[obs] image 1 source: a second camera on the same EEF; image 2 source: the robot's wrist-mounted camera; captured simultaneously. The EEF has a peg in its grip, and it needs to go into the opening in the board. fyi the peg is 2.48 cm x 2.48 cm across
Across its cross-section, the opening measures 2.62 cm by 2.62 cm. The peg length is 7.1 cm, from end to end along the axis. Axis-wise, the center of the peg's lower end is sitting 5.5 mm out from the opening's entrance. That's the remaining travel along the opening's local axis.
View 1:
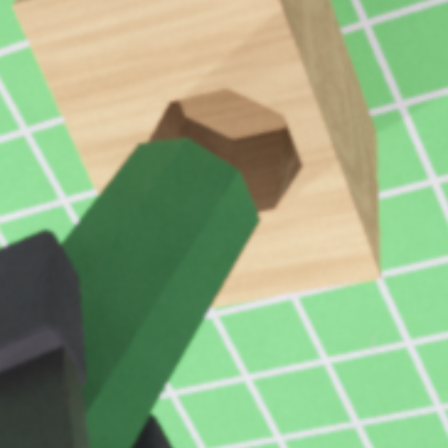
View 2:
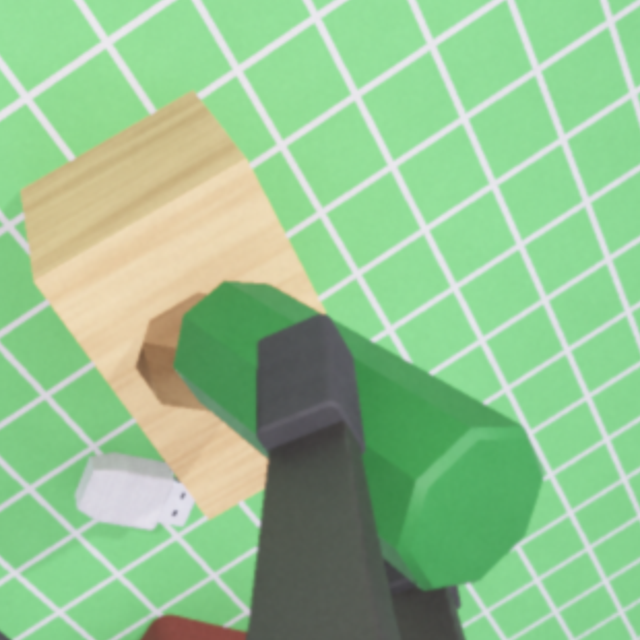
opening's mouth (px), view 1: (223, 156)
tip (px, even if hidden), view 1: (191, 195)
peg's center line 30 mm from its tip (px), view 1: (115, 310)
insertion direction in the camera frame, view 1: [0.20, -0.40, 0.89]
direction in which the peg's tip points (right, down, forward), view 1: [0.46, -0.44, 0.77]
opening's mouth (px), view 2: (204, 354)
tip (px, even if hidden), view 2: (231, 341)
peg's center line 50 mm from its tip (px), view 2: (388, 449)
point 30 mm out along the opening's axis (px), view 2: (240, 437)
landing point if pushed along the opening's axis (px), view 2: (224, 327)
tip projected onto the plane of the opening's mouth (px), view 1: (195, 177)

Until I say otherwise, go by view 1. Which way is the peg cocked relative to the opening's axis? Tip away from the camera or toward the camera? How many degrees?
toward, 7 deg

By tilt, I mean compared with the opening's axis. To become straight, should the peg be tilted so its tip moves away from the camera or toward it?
It should be tilted so its tip moves away from the camera.

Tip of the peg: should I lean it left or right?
Left.

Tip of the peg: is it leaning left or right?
Right.

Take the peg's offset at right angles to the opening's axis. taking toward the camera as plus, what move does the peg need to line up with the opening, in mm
+5.7 mm

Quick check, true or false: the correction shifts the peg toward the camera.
True

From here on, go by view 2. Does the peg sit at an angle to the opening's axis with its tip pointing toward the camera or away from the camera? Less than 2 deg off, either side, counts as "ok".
ok
